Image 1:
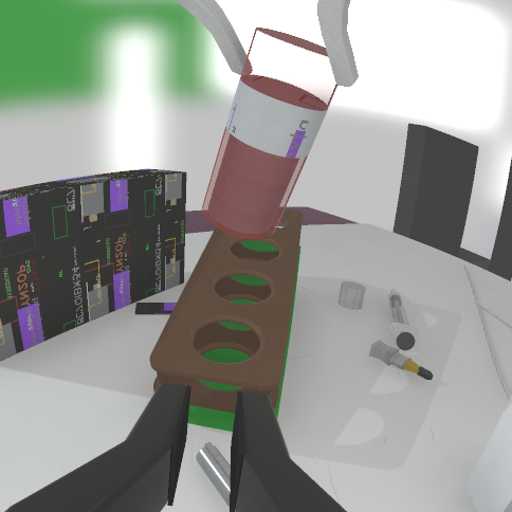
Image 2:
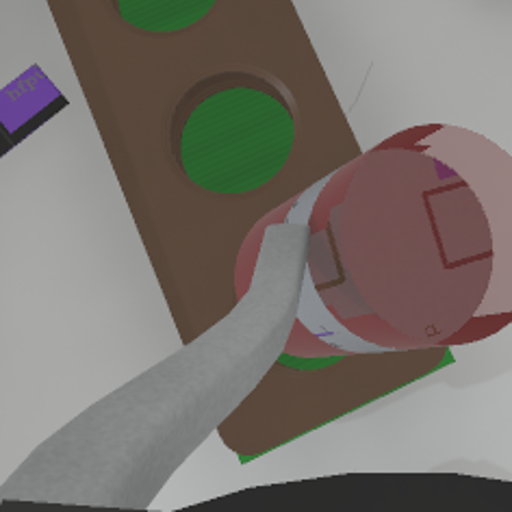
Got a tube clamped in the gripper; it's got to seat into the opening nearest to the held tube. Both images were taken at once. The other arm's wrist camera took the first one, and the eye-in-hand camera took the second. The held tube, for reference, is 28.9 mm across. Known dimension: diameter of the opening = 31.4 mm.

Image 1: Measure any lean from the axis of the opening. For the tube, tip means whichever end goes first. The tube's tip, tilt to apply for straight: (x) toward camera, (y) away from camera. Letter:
x
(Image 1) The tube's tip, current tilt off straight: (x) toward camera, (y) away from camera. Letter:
y
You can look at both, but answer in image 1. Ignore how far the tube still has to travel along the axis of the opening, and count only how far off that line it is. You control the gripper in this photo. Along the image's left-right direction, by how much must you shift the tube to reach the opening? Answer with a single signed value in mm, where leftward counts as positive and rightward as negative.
+3 mm
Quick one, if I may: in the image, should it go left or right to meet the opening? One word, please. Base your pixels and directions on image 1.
left
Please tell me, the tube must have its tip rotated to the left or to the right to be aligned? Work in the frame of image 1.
To the right.
